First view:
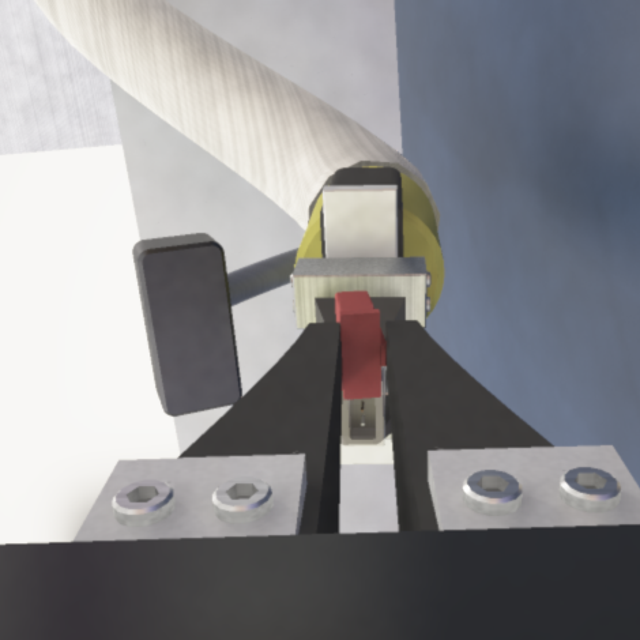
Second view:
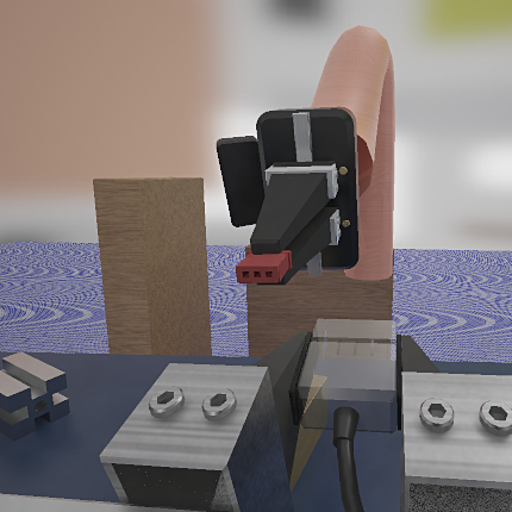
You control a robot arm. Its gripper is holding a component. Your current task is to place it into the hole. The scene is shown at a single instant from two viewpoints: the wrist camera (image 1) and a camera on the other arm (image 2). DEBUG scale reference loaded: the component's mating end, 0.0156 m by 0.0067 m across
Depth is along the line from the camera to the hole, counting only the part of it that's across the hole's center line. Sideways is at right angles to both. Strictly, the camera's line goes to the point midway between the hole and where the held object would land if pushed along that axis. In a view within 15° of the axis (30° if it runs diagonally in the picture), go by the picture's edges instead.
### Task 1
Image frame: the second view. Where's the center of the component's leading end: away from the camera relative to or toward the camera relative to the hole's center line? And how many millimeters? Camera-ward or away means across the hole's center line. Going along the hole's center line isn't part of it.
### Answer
away, 16 mm
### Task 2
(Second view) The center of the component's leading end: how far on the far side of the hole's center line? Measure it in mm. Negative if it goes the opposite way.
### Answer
16
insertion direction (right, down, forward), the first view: [0.02, -0.43, 0.90]
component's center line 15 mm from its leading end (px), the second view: (269, 260)
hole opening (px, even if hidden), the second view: (357, 336)
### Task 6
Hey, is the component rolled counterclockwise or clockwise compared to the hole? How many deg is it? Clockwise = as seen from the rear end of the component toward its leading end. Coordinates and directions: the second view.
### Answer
0°
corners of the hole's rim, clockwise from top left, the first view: (347, 387), (375, 386), (376, 439), (349, 439)
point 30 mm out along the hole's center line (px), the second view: (364, 277)
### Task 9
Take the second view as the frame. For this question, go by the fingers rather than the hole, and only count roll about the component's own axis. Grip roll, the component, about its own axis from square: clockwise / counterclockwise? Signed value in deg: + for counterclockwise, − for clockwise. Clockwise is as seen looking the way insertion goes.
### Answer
0
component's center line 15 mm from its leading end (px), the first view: (360, 354)
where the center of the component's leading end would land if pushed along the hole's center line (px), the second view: (218, 333)
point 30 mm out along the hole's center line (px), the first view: (357, 478)
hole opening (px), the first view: (362, 413)
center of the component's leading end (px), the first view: (352, 326)
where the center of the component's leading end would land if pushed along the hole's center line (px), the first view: (359, 276)
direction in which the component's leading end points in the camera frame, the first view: [-0.13, -0.39, 0.91]
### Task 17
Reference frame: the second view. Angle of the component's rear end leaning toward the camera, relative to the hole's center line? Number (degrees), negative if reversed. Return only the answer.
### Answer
-9
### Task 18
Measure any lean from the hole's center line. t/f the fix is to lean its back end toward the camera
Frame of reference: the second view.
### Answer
true
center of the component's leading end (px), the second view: (257, 274)
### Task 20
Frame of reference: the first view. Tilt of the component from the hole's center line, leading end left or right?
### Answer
left
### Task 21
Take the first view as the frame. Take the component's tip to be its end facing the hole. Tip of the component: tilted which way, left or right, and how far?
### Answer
8° to the left
